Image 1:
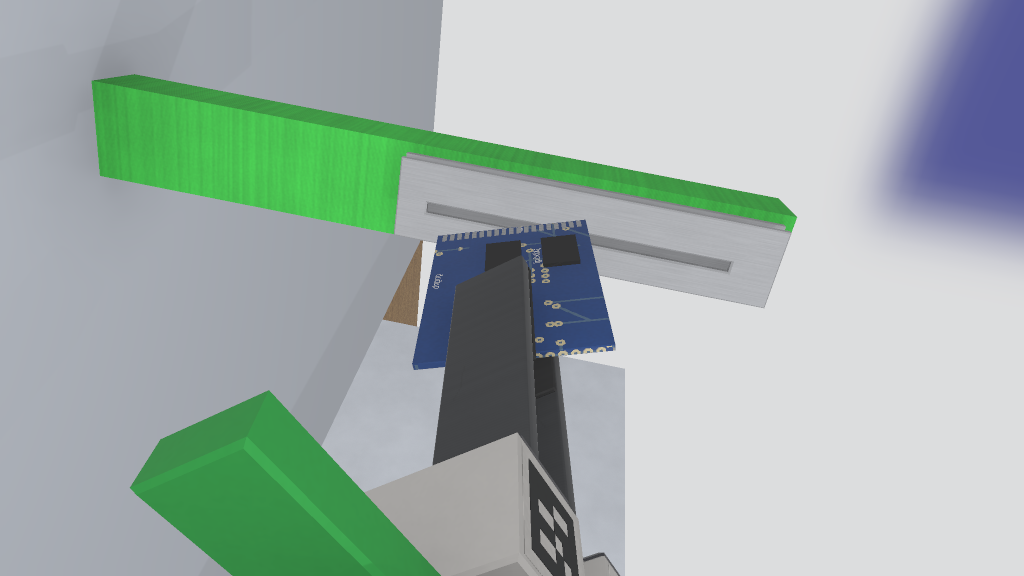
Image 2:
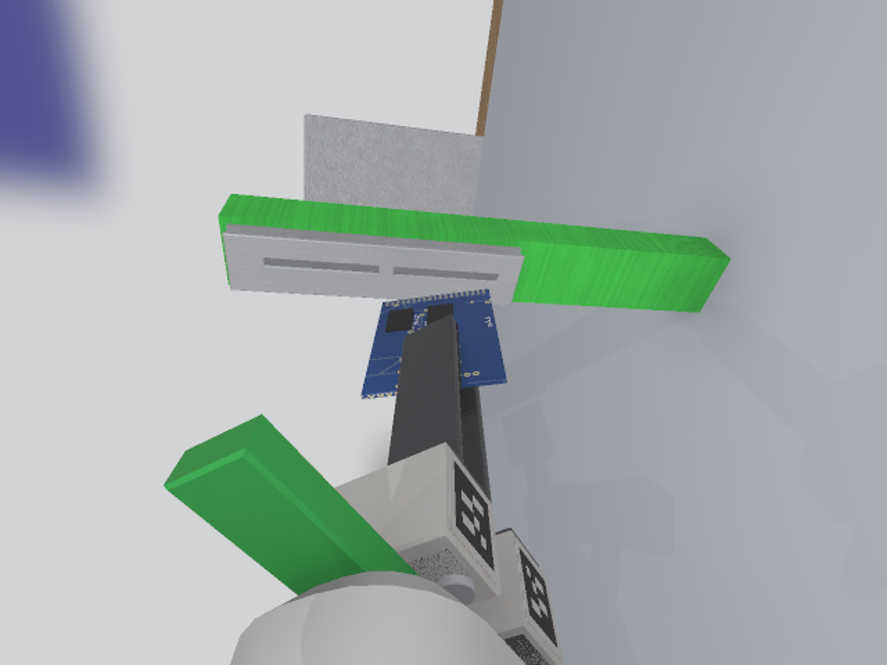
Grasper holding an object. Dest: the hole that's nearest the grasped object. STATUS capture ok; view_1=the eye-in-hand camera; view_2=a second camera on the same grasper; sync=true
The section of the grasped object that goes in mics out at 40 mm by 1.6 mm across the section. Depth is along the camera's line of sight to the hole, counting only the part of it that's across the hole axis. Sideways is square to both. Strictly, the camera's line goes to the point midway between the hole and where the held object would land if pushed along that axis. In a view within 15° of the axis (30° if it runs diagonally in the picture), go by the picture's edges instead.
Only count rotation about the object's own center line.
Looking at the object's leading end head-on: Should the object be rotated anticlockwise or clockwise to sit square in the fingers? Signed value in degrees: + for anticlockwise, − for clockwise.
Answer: -21
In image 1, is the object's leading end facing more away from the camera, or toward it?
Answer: away
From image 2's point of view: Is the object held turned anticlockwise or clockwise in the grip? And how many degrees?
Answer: clockwise, 21°
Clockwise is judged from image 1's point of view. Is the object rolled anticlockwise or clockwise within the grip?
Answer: clockwise
